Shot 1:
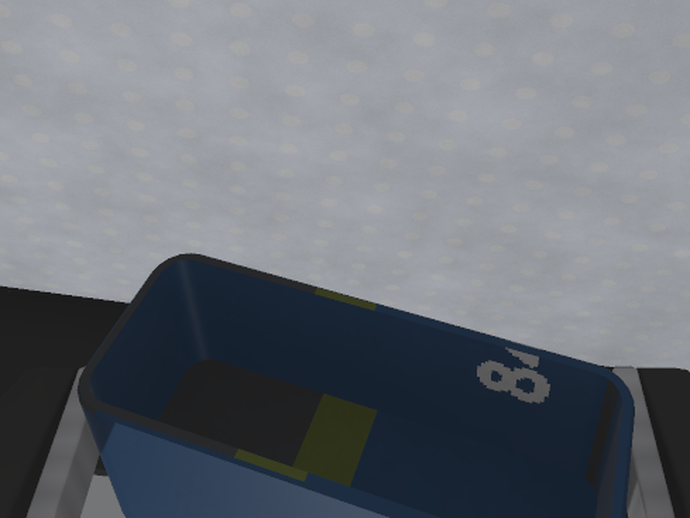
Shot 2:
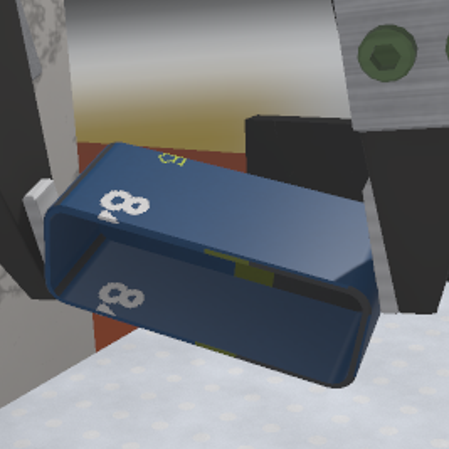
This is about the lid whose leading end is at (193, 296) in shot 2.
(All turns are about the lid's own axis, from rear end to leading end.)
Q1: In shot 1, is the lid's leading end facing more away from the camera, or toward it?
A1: toward
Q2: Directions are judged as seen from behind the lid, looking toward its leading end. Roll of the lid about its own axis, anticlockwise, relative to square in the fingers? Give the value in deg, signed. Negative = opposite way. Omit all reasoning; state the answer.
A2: 17.9
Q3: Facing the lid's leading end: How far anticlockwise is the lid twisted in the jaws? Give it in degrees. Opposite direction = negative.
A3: -17.9
